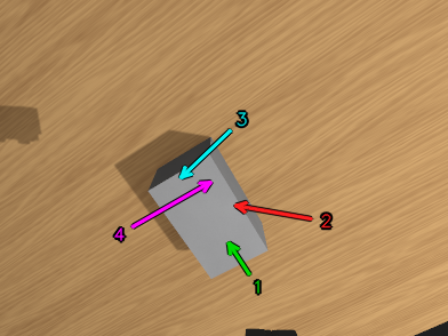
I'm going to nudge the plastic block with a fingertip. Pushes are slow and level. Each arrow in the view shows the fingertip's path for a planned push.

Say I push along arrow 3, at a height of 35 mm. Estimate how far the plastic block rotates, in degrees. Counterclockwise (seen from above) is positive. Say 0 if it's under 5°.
27
